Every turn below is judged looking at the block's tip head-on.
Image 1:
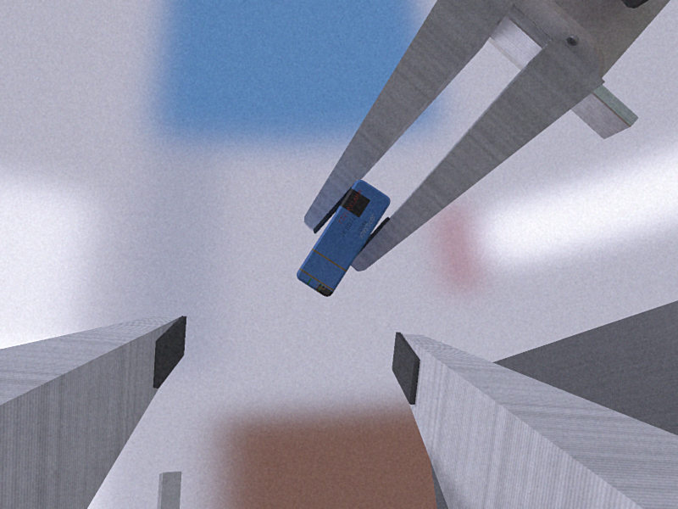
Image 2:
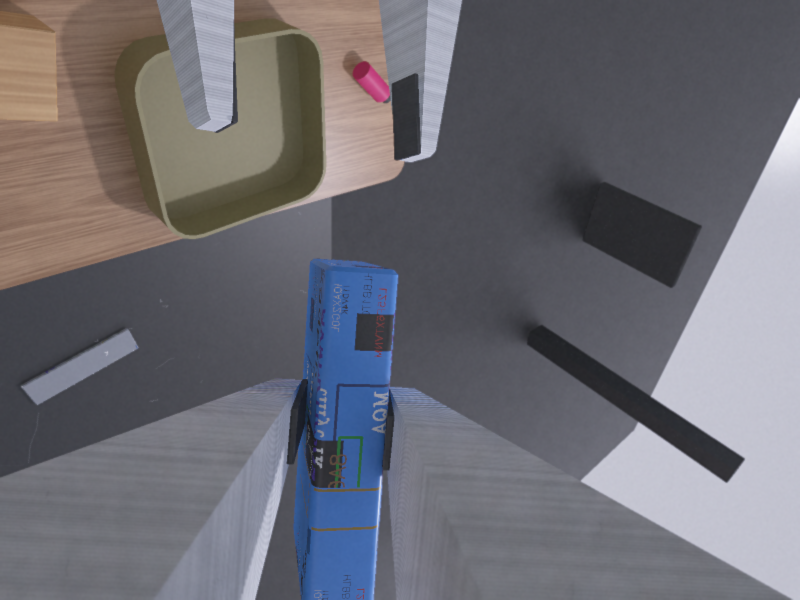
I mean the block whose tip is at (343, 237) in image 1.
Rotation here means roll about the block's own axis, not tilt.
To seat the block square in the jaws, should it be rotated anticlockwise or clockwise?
clockwise
